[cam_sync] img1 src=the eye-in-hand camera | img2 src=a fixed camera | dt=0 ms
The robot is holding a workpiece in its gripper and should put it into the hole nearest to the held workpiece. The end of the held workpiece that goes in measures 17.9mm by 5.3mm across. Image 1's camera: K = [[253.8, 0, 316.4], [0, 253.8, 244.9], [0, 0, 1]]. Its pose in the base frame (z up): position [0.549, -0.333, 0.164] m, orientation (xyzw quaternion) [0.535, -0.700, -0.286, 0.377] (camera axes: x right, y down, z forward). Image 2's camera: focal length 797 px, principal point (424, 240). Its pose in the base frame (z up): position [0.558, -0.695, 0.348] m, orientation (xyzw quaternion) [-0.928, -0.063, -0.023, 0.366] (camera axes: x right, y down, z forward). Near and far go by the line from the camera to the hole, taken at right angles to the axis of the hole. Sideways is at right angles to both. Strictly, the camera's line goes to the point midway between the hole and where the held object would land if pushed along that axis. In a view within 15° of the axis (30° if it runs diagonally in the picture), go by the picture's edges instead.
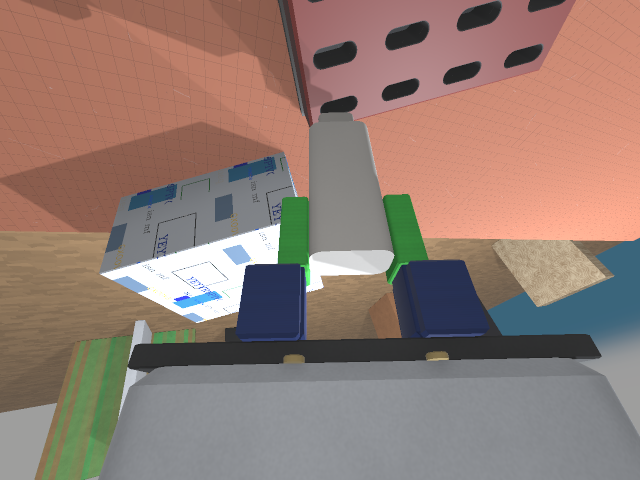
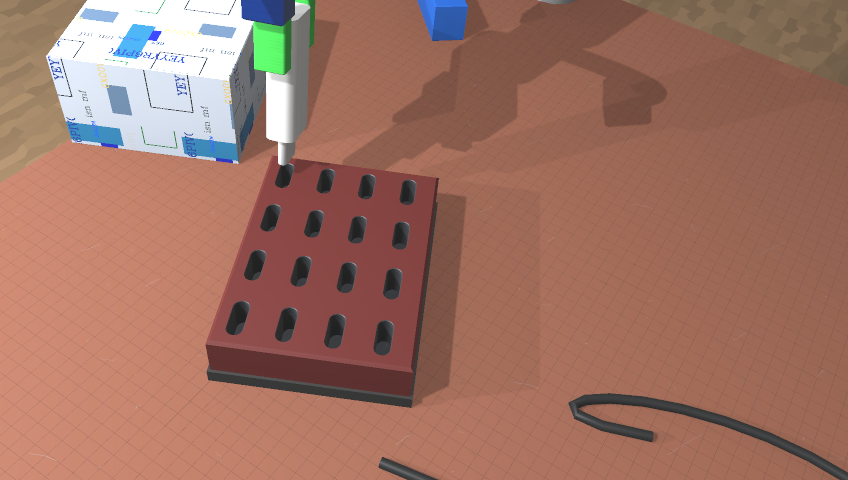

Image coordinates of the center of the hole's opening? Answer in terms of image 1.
(338, 106)

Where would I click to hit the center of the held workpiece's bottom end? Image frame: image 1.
(335, 117)

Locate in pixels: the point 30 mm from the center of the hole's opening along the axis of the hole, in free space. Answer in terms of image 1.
(356, 138)

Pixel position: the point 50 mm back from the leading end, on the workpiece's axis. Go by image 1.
(342, 186)

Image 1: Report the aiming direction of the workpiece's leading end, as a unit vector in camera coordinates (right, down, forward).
[-0.02, -0.84, 0.54]

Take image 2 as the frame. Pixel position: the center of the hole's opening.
(284, 175)

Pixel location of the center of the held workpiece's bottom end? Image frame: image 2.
(286, 158)

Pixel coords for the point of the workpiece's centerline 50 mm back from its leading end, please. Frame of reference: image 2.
(287, 76)

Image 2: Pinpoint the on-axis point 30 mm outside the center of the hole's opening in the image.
(282, 135)

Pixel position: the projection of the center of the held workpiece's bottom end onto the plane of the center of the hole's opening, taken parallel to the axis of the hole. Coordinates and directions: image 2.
(287, 170)

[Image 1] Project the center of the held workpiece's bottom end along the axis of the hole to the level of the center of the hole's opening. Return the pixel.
(330, 108)

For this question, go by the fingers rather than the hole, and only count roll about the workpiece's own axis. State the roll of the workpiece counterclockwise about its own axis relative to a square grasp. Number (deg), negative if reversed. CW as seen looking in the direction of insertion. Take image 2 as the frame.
0

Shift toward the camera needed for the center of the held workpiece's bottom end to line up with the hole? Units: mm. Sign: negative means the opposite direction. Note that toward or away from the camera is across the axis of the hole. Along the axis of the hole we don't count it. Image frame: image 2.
4.1

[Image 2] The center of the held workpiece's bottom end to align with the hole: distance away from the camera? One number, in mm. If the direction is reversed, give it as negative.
-4.1

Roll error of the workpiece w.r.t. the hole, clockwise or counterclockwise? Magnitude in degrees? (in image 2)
clockwise, 7 degrees

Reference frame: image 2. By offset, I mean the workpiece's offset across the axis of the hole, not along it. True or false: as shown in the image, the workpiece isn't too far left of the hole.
True

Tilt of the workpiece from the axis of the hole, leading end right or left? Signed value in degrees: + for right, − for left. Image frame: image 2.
-3

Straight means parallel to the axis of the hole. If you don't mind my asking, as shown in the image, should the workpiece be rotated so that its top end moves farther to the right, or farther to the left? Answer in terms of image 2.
Its top end should move 3° farther to the left.

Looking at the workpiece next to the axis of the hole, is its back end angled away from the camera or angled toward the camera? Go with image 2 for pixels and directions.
away

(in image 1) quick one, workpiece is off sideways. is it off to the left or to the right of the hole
to the left

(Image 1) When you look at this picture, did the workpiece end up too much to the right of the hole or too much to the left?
left
